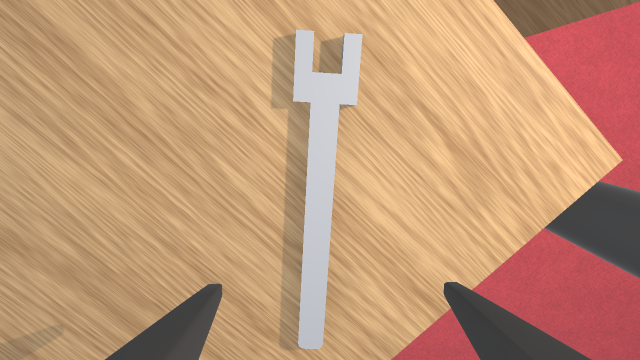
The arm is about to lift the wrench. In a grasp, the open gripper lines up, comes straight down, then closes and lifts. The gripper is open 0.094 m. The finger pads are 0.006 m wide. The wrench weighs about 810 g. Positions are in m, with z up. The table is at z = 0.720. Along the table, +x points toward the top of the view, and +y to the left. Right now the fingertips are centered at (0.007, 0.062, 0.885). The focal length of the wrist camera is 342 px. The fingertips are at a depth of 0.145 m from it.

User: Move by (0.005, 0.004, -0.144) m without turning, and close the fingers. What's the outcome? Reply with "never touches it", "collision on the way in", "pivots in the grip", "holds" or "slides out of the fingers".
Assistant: never touches it
